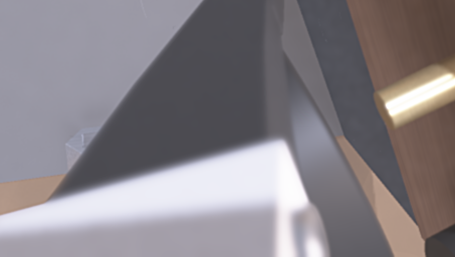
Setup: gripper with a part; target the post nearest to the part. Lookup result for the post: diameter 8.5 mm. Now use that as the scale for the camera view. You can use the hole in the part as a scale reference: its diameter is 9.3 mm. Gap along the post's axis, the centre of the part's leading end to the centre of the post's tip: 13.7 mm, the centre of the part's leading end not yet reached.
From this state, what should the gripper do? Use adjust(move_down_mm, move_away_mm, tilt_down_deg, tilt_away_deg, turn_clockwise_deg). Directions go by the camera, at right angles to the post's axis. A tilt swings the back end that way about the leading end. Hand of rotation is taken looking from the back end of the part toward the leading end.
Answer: adjust(-1.1, -0.7, -3, -4, 0)
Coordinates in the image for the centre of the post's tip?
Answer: (383, 111)
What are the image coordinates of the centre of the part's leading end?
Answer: (325, 145)
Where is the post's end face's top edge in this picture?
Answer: (374, 92)
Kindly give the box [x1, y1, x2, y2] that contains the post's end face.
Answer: [373, 92, 394, 130]
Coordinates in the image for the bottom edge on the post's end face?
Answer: (393, 130)
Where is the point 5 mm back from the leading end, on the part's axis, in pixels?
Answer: (304, 157)
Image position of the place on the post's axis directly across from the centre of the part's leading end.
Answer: (323, 140)
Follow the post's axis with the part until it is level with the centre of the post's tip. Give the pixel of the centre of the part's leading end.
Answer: (385, 116)
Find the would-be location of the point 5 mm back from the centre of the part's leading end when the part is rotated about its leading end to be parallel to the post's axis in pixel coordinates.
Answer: (303, 156)
